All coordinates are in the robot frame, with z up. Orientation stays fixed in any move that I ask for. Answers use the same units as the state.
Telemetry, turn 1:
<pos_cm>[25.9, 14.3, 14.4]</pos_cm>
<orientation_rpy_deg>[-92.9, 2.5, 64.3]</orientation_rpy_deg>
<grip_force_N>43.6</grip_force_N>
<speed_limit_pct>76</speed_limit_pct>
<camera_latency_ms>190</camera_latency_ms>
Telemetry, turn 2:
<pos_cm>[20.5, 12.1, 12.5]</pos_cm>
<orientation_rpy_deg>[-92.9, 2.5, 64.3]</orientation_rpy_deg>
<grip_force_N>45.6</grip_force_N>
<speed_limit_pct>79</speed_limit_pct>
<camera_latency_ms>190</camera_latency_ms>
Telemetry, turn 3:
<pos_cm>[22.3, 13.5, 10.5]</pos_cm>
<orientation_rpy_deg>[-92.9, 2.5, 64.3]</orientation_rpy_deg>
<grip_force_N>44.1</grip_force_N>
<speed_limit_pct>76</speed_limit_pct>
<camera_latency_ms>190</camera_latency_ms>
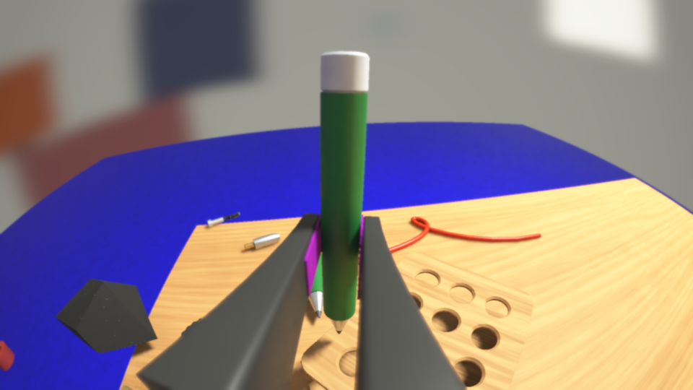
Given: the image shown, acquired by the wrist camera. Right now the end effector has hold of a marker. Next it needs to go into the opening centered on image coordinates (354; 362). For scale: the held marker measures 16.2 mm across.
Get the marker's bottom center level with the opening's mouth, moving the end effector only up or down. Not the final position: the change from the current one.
[0.0, 0.0, -0.7]
